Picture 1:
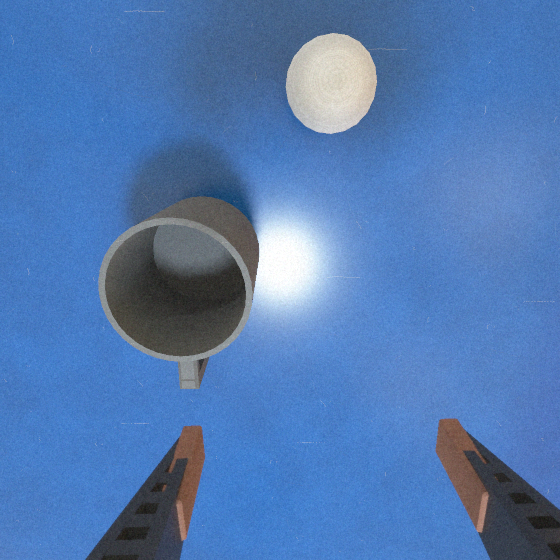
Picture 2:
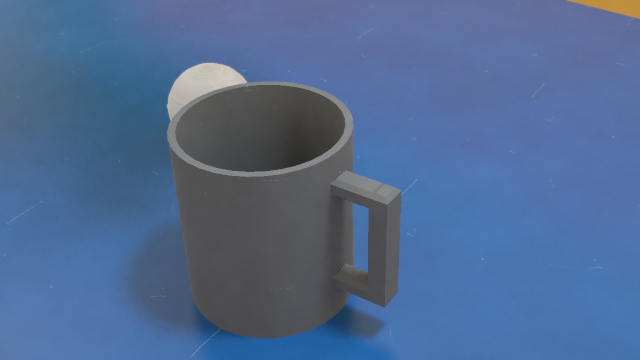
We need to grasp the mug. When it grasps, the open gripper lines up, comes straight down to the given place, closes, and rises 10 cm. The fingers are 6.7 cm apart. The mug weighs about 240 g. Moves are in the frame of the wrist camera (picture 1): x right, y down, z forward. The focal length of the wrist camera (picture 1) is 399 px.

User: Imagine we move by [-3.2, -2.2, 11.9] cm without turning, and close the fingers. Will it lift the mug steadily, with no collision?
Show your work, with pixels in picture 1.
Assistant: Open fingertips: [188, 322] and [303, 319]
Their height above the table: 8.0 cm
Way in: clear.
The fingers overlap it by 1.2 cm from their tips.
Width at the pads: 0.9 cm
Once gripped, the pads press on it about 5° from head-on.
Weight: about 240 g
Center of mass: [195, 274], 3.6 cm horizontally from the middle of where it's gripped
The pads can hold that.
Answer: Yes.

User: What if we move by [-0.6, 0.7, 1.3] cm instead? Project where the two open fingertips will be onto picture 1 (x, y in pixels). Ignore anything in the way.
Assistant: [193, 446] and [401, 441]

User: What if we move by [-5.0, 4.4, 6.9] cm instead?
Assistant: [124, 476] and [269, 472]

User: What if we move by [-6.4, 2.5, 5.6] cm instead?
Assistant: [79, 447] and [235, 442]
